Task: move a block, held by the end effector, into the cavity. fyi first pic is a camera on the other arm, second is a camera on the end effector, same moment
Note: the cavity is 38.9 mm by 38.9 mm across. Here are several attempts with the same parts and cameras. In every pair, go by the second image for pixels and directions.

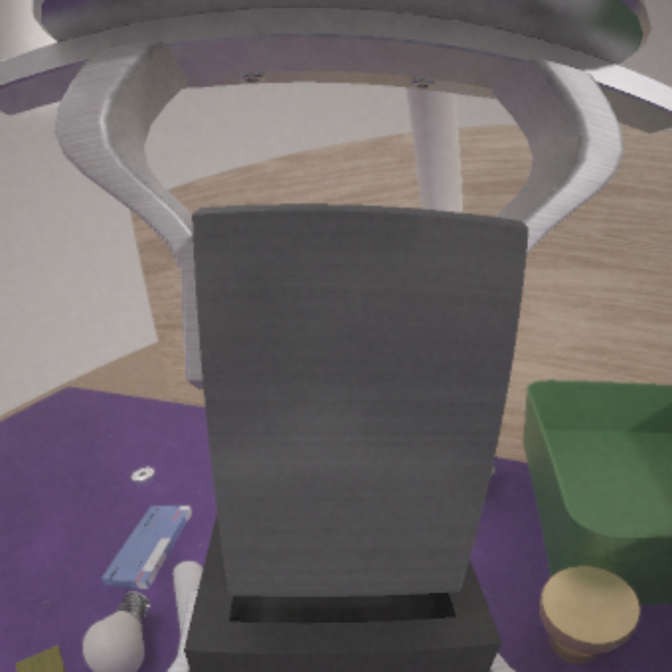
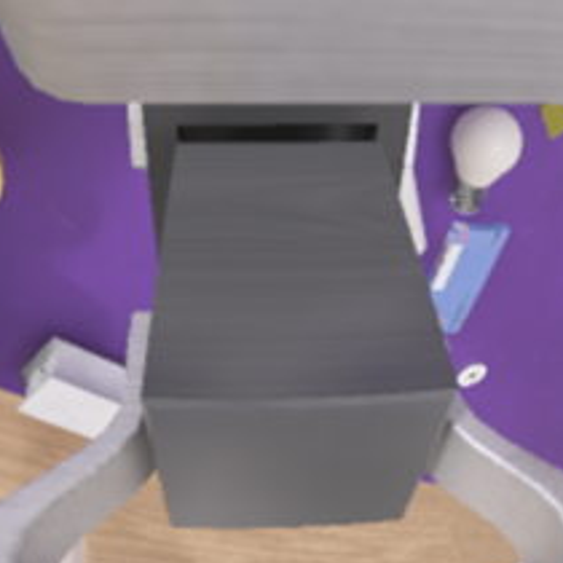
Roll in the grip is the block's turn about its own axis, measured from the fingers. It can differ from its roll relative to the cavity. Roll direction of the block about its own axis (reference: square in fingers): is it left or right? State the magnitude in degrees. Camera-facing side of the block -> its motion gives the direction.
0.0 degrees

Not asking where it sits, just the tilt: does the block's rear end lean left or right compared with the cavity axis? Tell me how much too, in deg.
0.0 degrees
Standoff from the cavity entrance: 0.005 m

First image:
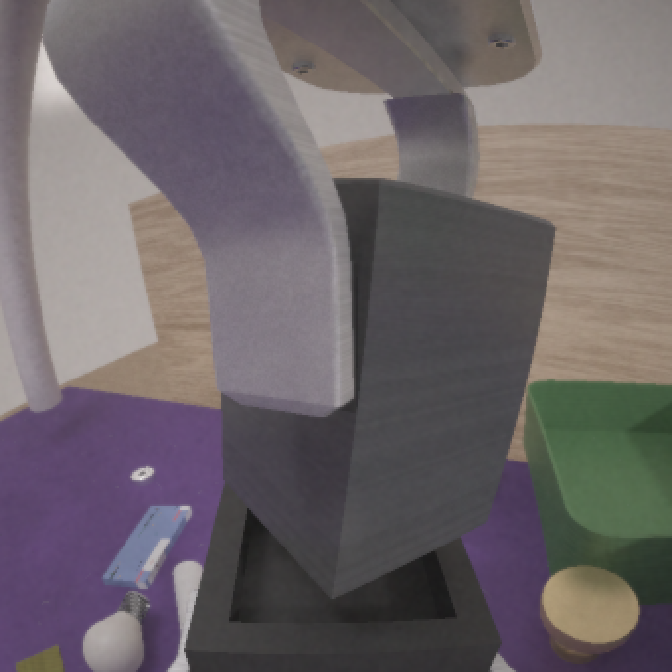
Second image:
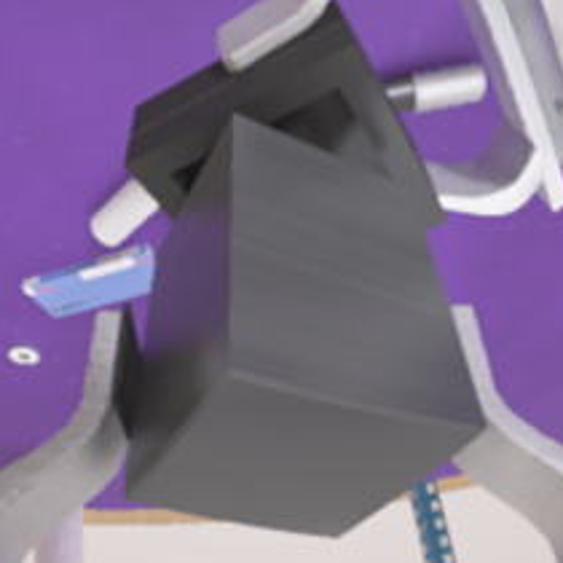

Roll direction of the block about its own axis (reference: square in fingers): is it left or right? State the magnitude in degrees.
Right, 26.2 degrees

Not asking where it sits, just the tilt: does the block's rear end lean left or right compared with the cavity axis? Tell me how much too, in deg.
Left, 1.5 degrees
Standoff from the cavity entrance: 0.008 m

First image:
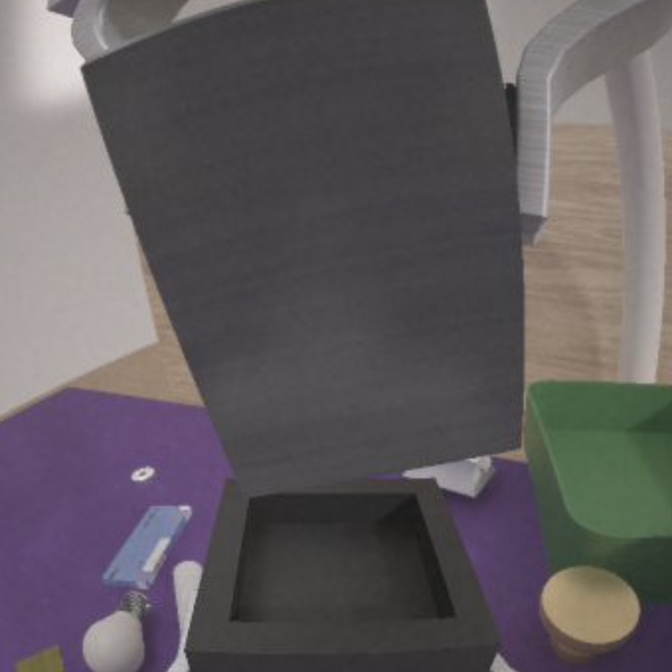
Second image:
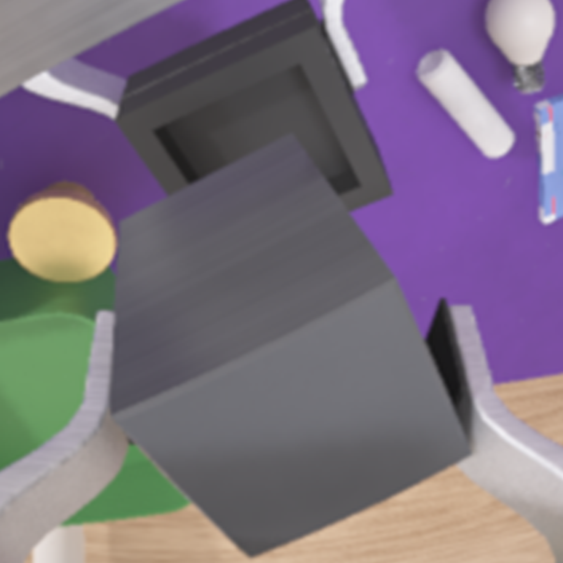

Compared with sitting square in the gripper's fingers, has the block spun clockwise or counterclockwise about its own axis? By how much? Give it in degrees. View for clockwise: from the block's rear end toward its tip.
Counterclockwise, 26.3 degrees

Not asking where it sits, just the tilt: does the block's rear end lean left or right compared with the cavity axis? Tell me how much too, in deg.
Right, 8.5 degrees
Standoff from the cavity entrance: 0.031 m

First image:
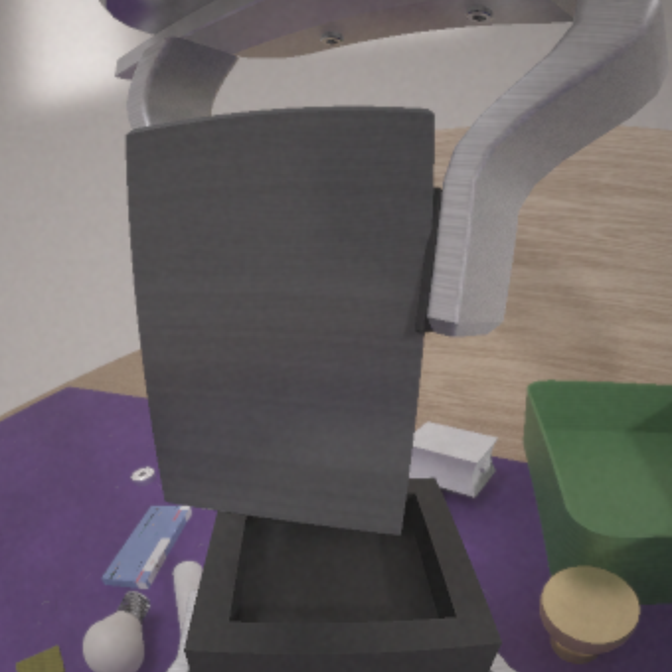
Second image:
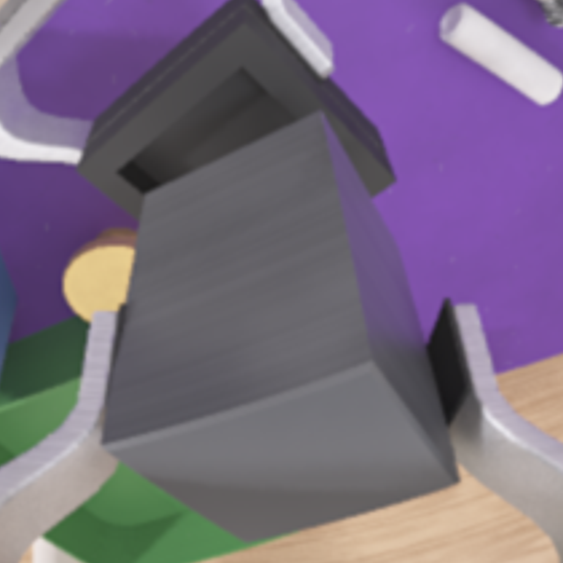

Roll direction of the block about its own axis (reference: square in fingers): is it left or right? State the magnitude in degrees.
Left, 29.6 degrees

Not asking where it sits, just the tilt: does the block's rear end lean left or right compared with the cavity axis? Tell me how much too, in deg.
0.0 degrees
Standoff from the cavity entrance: 0.017 m

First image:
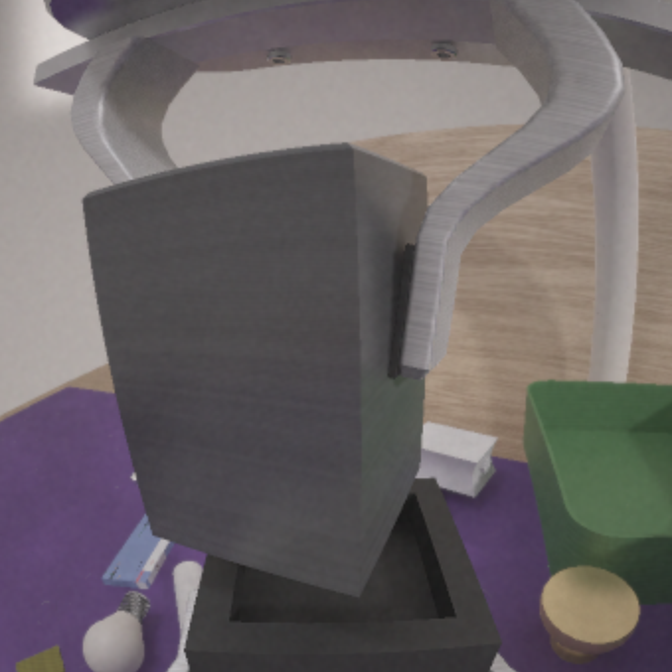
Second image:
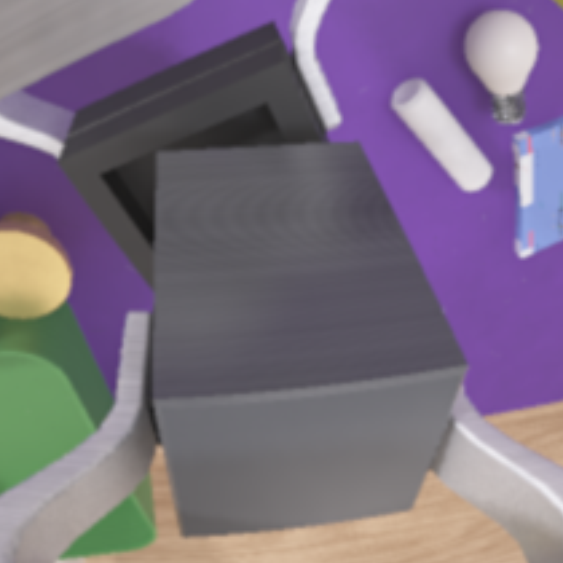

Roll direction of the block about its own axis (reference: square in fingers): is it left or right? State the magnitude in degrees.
Left, 0.1 degrees

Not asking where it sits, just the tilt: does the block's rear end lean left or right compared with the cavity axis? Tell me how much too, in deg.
Right, 3.2 degrees
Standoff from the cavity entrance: 0.011 m
